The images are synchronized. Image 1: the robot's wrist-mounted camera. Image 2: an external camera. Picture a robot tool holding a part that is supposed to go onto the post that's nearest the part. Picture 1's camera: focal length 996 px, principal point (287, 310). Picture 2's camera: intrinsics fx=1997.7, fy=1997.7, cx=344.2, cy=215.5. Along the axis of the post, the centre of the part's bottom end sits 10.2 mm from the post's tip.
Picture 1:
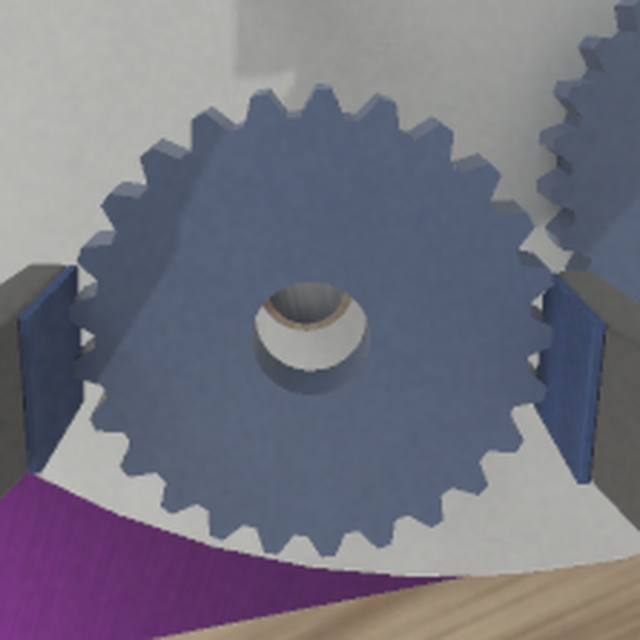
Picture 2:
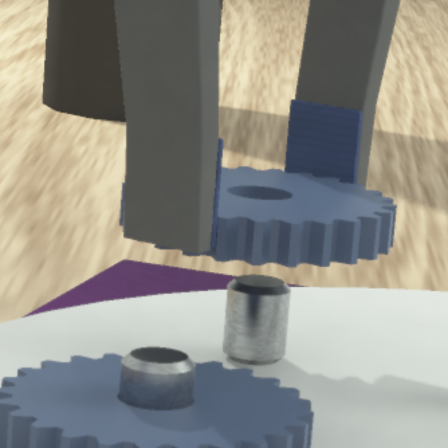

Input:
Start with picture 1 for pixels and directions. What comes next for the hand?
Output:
Shift the part 1 mm left and 1 mm towards the camera. Then slide it straight on.
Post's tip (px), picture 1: (305, 286)
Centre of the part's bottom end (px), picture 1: (311, 317)
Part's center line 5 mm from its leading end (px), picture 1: (310, 329)
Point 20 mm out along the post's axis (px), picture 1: (304, 330)
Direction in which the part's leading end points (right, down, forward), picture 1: [0.02, -0.28, 0.96]
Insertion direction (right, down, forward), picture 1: [0.02, -0.28, 0.96]
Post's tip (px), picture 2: (259, 280)
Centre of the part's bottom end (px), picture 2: (256, 233)
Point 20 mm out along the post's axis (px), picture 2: (267, 189)
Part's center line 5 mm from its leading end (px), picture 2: (258, 210)
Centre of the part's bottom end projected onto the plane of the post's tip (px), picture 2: (252, 280)
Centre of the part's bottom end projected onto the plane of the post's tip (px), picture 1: (311, 296)

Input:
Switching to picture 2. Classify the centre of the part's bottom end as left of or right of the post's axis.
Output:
Left

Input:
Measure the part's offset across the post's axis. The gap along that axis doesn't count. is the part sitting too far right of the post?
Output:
no
